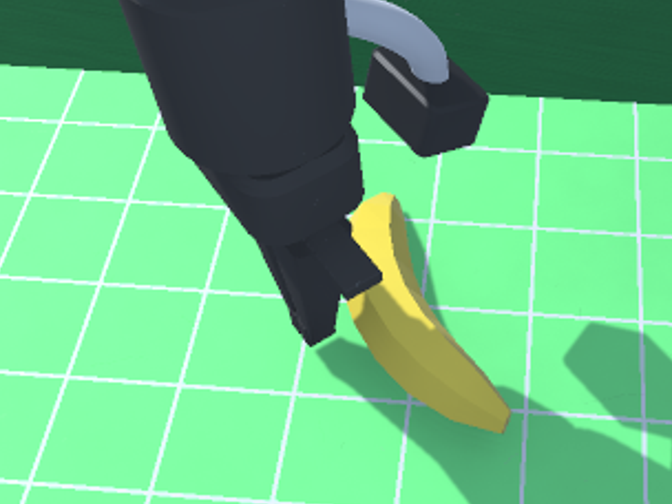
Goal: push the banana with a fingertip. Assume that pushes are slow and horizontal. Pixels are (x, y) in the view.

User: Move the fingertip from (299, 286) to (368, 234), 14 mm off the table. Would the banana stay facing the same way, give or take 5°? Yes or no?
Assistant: No
